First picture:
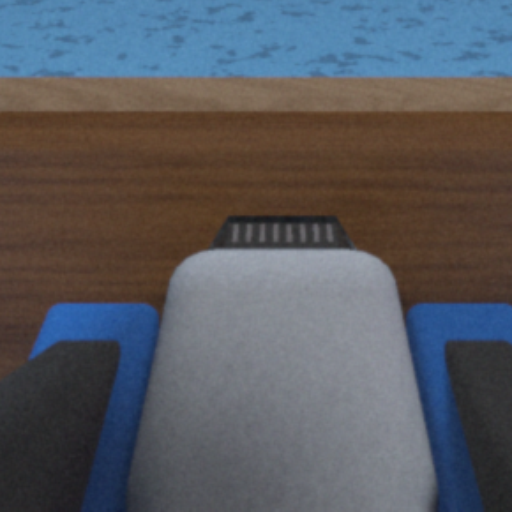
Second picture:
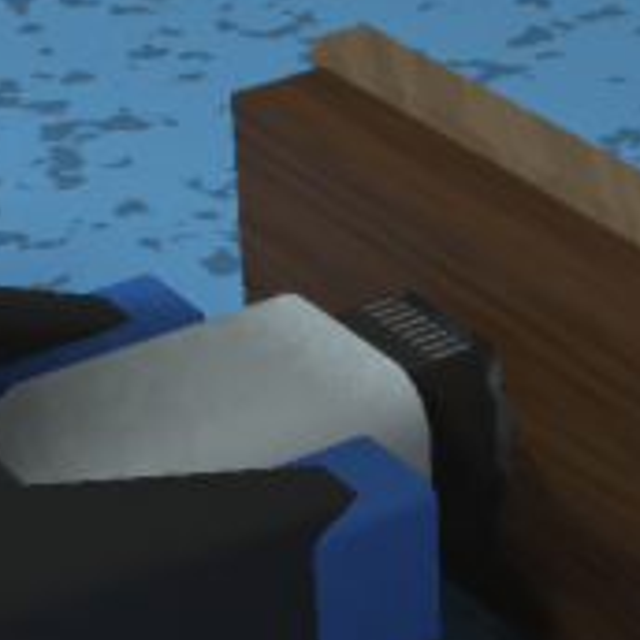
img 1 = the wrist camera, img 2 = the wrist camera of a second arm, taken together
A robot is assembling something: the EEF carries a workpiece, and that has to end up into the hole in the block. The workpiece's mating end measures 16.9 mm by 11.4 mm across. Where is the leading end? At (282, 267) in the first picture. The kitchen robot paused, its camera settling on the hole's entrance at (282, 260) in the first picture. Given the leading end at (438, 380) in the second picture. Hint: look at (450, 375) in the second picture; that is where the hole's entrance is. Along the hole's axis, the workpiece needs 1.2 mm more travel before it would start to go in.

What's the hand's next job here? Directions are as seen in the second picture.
It's lined up and straight, so push it straight in.
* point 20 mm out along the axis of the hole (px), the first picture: (281, 386)
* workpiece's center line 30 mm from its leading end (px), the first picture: (282, 487)
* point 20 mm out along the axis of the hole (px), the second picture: (244, 449)
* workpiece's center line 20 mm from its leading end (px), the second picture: (231, 454)
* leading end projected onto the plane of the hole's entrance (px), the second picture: (450, 375)
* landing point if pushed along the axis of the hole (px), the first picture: (282, 260)
